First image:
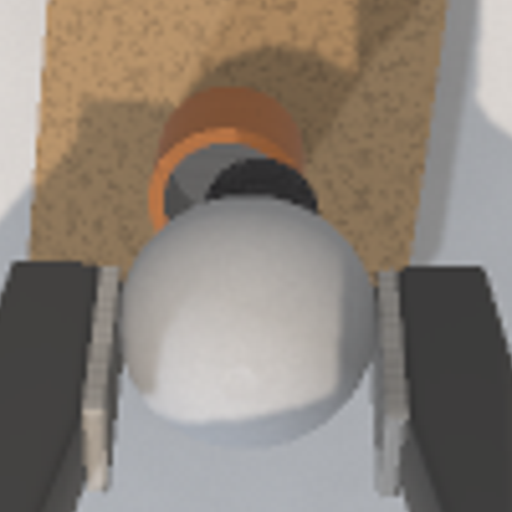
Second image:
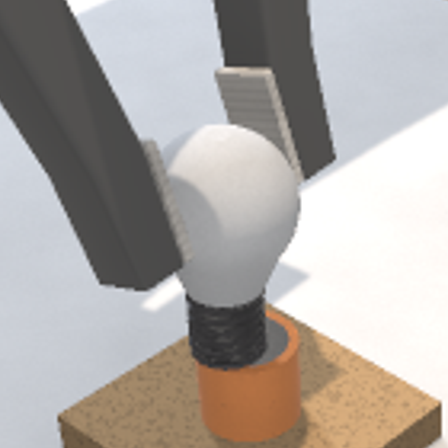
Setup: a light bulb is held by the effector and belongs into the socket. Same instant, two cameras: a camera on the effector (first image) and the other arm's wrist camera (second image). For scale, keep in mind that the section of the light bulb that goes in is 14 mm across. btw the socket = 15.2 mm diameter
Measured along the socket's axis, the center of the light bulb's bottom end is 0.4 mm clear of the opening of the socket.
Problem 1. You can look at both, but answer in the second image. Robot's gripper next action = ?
Shift the light bulb 3.4 mm right and 2.5 mm away from the camera. Then push it straight in.
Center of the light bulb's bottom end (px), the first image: (261, 209)
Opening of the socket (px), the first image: (226, 201)
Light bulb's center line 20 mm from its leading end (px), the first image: (252, 280)
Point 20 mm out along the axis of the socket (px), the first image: (220, 271)
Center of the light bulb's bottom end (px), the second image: (227, 348)
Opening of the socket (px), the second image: (246, 340)
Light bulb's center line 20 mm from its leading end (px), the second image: (223, 254)
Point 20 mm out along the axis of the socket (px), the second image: (240, 248)
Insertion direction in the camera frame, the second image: [-0.02, 0.77, 0.63]
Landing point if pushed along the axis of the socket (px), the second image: (228, 350)
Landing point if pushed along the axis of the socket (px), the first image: (261, 208)

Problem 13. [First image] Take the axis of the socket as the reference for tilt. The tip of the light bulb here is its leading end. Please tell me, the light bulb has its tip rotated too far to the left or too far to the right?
Too far to the right.
